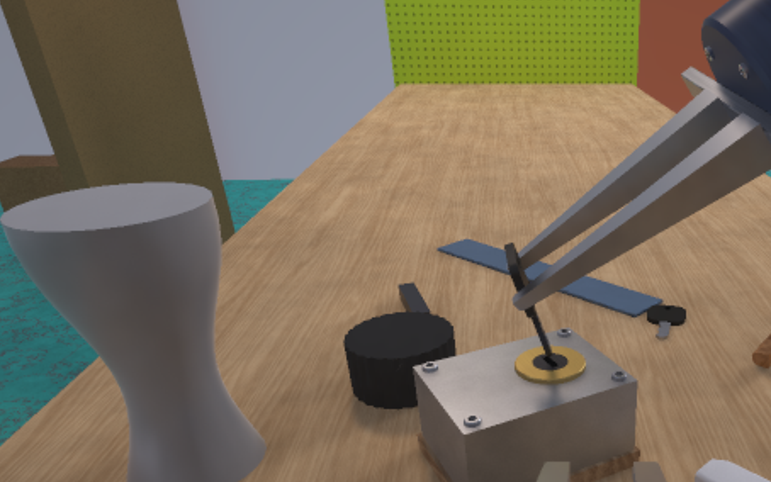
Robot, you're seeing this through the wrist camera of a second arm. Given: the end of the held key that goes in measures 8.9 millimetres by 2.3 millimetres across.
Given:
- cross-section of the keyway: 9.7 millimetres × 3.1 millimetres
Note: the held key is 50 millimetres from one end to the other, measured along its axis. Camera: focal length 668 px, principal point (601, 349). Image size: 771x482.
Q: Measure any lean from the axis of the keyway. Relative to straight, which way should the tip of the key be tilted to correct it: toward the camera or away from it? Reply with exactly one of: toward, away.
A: toward
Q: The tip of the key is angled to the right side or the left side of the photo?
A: It is angled to the right side.
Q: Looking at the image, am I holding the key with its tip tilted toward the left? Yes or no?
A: No
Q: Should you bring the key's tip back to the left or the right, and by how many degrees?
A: The left, 16°
